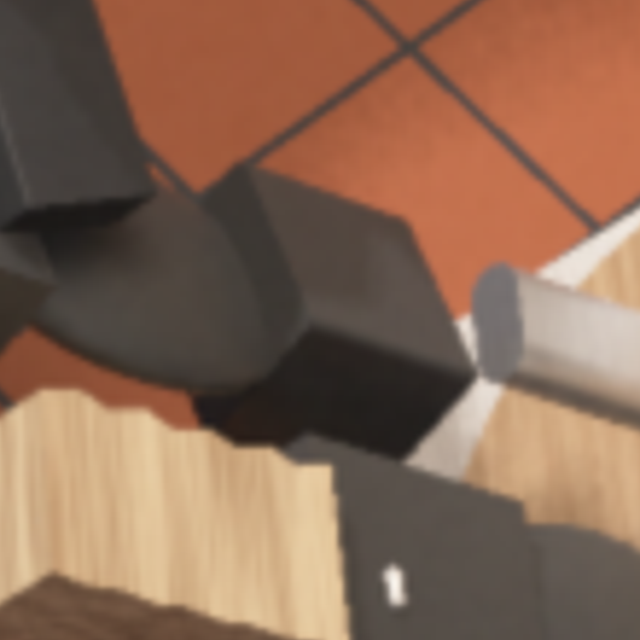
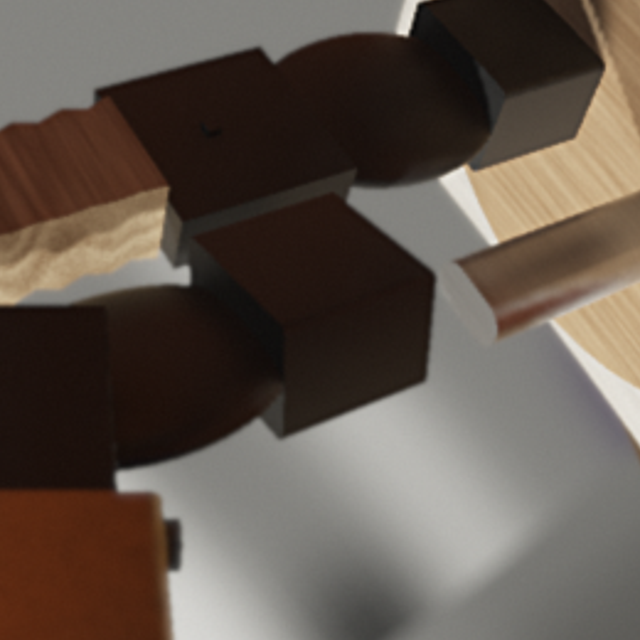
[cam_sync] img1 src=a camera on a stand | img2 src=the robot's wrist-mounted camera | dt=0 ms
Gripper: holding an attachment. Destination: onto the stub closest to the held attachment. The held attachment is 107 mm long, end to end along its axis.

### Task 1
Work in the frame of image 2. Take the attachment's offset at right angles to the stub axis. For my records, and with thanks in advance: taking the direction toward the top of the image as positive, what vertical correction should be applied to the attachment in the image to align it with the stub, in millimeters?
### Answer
-6.2 mm

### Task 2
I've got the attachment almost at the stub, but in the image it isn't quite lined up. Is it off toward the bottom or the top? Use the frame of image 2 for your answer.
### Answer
top

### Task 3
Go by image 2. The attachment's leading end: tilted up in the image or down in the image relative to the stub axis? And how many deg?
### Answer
0°

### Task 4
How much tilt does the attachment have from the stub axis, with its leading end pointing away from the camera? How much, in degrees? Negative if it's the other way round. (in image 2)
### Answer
0

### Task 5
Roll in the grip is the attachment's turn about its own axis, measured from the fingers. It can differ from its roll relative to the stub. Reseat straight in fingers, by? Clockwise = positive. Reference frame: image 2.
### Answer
+19°

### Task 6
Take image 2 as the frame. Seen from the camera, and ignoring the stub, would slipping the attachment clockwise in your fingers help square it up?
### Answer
Yes

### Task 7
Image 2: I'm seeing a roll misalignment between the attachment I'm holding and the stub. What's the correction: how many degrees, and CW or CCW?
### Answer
19° CW

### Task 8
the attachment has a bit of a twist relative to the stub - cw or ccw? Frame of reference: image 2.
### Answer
ccw

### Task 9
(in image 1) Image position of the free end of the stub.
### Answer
[497, 322]

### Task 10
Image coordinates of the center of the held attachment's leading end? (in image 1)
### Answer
[392, 353]

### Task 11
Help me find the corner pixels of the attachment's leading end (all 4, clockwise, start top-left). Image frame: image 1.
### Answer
[407, 214], [484, 378], [378, 496], [306, 330]

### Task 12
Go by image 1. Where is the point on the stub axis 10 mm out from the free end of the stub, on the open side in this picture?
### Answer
[422, 297]

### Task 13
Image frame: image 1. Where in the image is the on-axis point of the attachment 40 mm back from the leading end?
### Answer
[64, 244]

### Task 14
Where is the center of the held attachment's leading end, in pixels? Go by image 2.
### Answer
[379, 285]

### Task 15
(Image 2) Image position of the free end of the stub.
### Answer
[467, 303]

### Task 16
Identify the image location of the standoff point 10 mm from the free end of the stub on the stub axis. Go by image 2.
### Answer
[406, 327]

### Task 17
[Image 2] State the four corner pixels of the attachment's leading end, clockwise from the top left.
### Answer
[331, 187], [439, 272], [428, 386], [328, 295]

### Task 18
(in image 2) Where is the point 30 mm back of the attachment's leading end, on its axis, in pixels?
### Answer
[169, 359]

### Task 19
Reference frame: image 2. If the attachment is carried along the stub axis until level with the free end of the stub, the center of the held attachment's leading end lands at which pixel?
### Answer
[452, 258]

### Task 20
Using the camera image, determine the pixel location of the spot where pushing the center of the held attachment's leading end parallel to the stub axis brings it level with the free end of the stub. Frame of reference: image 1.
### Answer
[481, 382]
